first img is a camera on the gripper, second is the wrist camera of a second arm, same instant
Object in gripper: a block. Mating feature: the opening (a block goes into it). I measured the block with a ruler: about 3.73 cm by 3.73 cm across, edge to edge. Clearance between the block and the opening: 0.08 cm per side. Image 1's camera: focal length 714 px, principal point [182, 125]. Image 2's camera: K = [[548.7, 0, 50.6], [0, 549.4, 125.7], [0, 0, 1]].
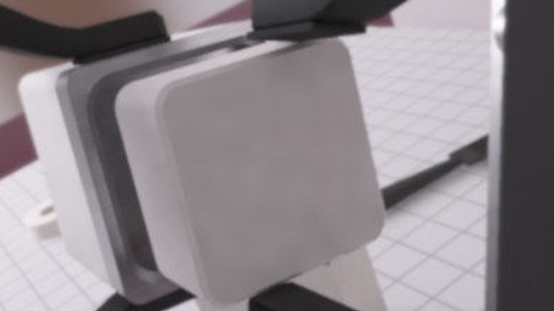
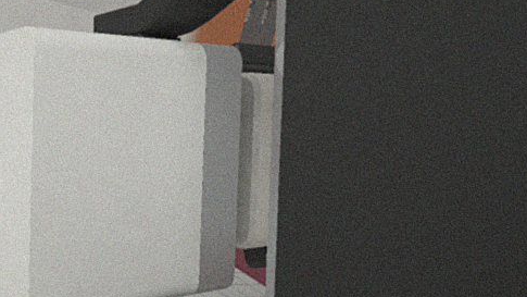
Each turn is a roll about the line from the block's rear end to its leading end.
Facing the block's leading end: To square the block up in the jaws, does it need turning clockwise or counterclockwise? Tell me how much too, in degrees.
16 degrees counterclockwise
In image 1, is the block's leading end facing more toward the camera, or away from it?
Away
